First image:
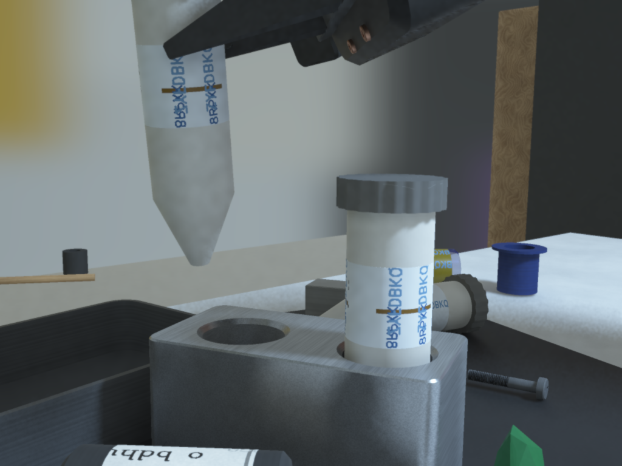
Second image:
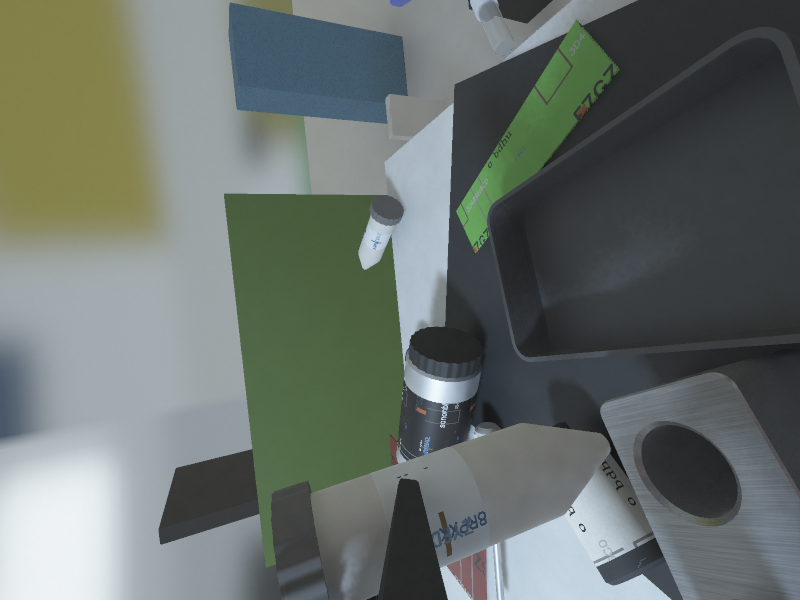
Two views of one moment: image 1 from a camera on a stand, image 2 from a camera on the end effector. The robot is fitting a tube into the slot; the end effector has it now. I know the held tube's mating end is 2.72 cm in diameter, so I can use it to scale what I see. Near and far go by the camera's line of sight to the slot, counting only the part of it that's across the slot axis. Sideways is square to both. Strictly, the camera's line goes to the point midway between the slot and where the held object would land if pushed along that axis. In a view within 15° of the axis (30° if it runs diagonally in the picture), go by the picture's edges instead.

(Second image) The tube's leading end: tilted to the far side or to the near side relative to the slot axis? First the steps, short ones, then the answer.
If it were straight, the tube would be seen about 44° from end-on
It's seen about 55° from end-on
Its back end leans 55 - 44 = 11° to the far side, so its leading end points to the near side
Answer: Near side
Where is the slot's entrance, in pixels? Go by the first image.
(243, 330)
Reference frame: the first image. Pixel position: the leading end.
(199, 262)
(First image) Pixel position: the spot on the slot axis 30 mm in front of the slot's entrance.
(243, 245)
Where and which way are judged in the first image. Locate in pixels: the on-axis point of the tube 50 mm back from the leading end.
(187, 119)
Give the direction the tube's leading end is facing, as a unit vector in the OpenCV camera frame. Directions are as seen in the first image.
[0.03, 0.95, 0.32]
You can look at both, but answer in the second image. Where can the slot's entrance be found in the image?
(681, 471)
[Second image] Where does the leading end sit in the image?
(601, 443)
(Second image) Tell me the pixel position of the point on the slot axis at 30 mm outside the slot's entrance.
(619, 500)
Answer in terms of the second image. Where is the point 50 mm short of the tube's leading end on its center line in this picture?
(462, 496)
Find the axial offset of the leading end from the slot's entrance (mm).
23.5 mm
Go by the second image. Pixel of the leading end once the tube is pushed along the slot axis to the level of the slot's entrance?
(648, 426)
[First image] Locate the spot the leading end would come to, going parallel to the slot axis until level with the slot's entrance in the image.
(200, 327)
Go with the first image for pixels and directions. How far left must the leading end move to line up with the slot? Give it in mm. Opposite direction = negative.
-14.9
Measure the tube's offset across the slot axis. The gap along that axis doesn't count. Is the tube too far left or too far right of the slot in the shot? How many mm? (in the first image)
Left, 14.9 mm
